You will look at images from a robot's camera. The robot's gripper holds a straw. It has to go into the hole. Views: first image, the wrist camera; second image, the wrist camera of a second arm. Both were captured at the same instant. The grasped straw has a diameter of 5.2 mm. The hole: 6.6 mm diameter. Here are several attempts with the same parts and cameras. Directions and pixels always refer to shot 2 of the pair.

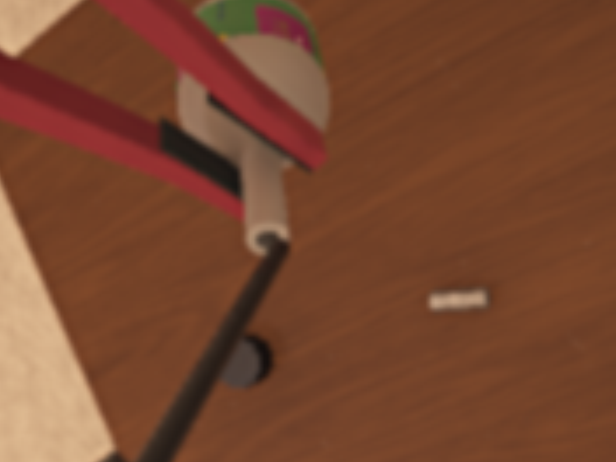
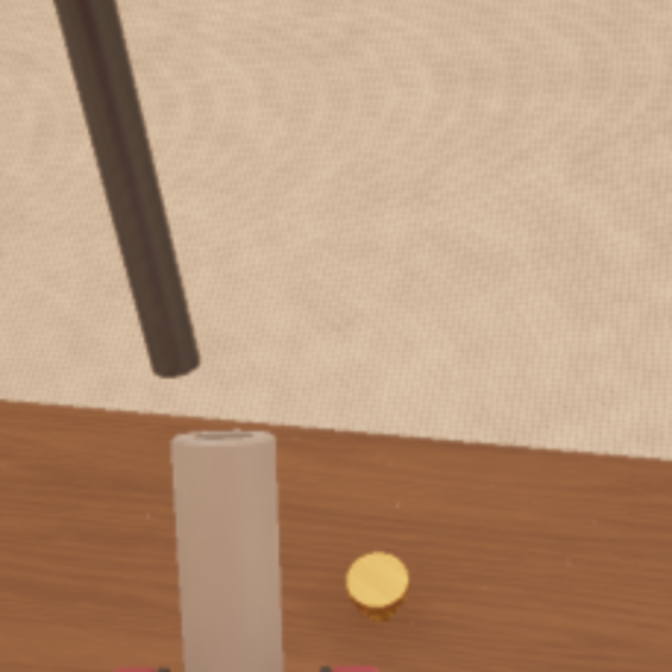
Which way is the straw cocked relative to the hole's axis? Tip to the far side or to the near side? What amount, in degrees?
24.9 degrees to the far side
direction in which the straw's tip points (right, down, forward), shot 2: [0.15, 0.73, 0.66]

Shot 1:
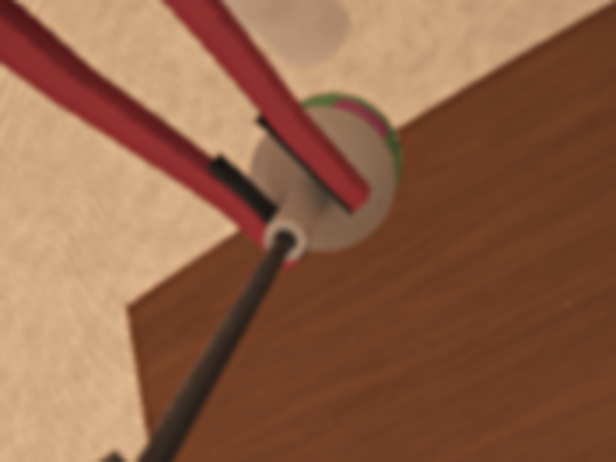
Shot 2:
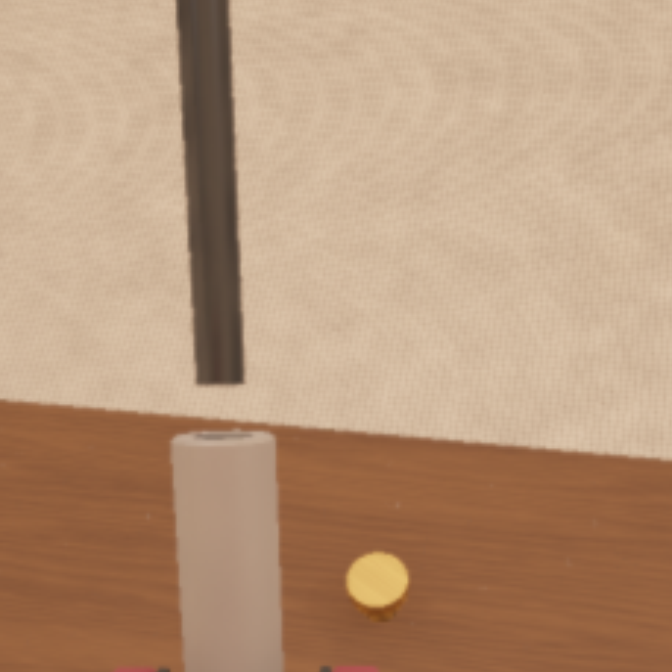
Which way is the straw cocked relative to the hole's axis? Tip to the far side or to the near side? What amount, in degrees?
0.0 degrees
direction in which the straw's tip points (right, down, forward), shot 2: [0.03, 0.96, 0.28]

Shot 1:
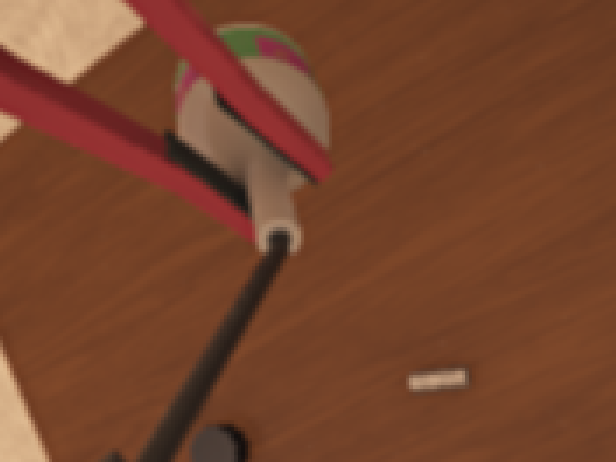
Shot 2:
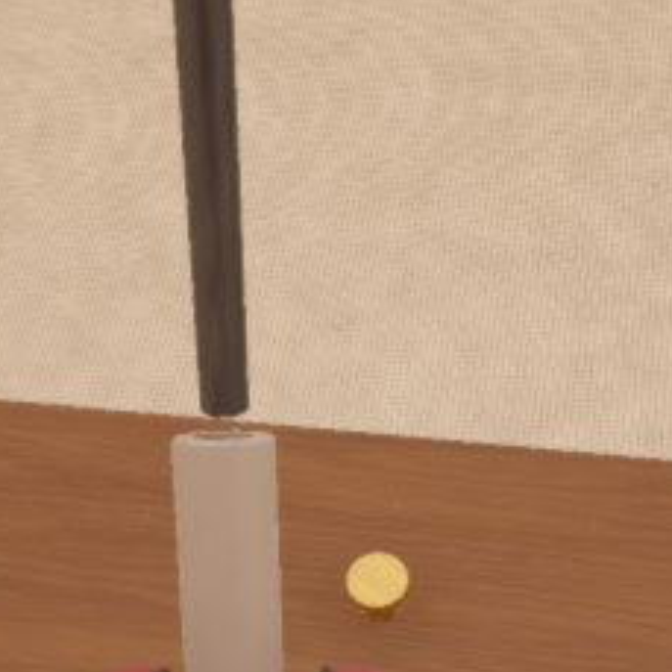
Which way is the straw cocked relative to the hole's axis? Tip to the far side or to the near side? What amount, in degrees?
21.6 degrees to the far side
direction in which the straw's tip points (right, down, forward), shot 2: [0.00, 0.79, 0.62]

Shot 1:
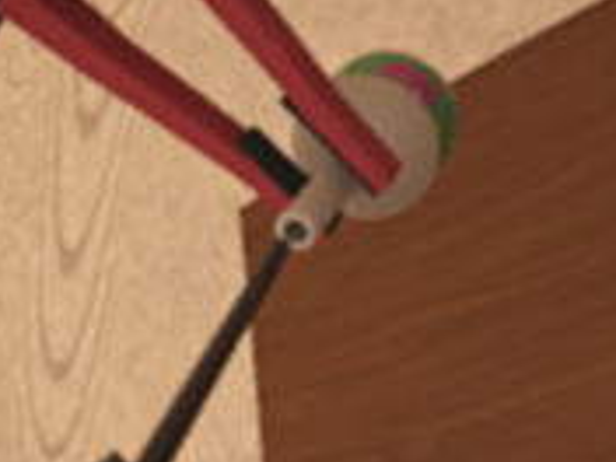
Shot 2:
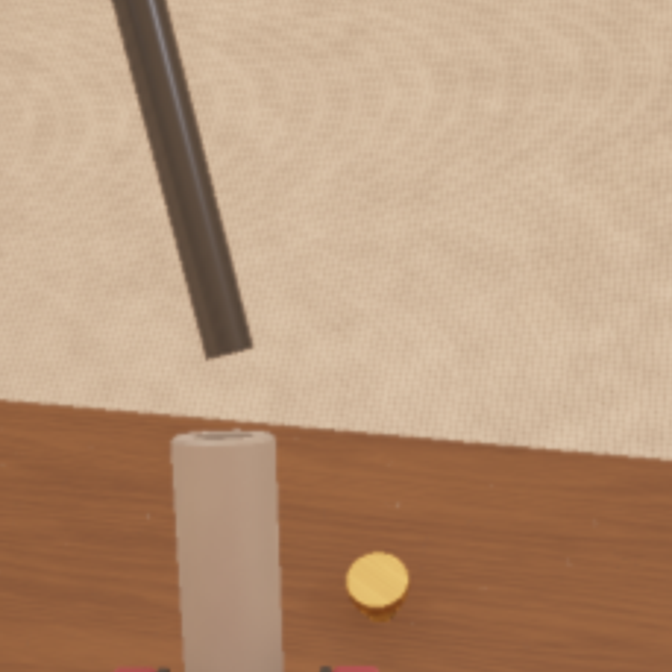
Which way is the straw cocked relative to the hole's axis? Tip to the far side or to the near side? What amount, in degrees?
2.7 degrees to the near side
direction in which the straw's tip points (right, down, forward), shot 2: [0.24, 0.94, 0.25]

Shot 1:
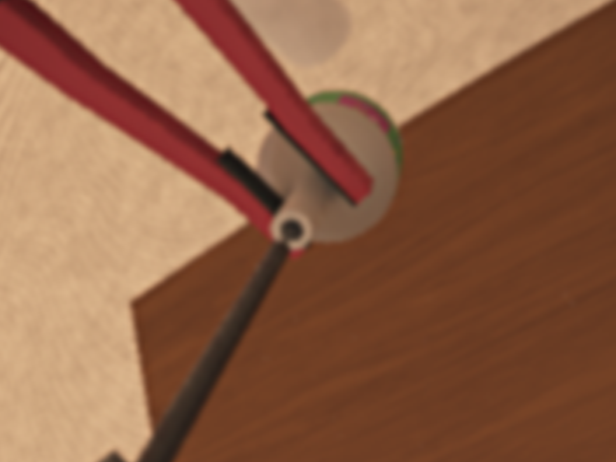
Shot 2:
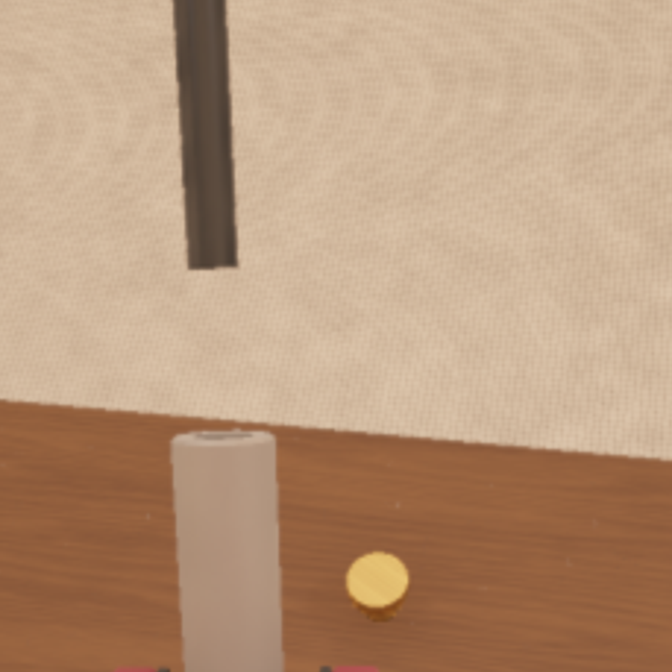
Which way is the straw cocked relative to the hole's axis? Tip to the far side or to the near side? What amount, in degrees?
0.1 degrees to the far side
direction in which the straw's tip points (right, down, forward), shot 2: [0.03, 0.96, 0.29]
